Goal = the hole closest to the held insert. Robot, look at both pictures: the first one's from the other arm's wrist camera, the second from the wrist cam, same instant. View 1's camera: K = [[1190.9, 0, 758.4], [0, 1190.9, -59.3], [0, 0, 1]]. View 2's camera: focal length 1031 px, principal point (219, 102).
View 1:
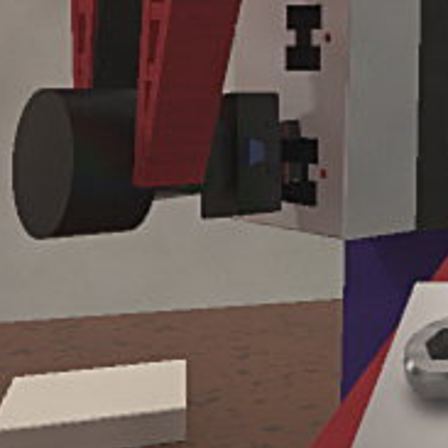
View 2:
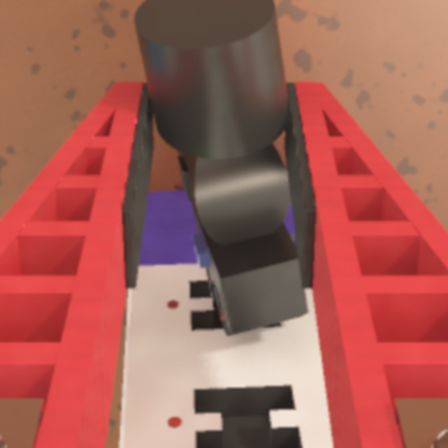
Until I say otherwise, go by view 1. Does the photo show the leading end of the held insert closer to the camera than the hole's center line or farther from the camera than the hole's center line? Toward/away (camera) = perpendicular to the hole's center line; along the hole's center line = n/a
farther
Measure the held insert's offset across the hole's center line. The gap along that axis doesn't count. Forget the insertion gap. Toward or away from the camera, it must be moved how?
Toward the camera
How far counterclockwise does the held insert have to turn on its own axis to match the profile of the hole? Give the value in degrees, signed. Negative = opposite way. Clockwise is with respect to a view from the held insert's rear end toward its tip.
-9
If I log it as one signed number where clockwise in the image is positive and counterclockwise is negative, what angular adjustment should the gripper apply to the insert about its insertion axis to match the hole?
9°
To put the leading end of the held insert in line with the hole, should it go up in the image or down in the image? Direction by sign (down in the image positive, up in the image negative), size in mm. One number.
4
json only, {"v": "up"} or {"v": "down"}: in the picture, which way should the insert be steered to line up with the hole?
{"v": "down"}
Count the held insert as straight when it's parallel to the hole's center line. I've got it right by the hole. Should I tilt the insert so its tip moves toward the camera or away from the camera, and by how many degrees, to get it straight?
Tip toward the camera, 9°
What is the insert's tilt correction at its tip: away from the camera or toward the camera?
The tip needs 9° toward the camera.
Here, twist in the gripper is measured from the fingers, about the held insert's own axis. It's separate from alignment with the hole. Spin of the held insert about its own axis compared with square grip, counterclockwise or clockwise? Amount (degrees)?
12° counterclockwise
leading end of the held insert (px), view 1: (282, 153)
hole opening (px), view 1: (299, 170)
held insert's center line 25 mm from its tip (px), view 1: (178, 157)
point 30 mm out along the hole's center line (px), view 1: (160, 183)
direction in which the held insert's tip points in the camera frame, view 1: [0.51, 0.12, 0.85]
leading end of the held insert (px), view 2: (255, 304)
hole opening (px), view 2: (233, 303)
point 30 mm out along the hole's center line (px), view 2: (231, 141)
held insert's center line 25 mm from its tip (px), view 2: (232, 173)
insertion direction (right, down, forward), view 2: [0.02, 0.92, 0.39]
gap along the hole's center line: 2 mm
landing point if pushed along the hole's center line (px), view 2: (255, 315)
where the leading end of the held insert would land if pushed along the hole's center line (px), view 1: (291, 152)
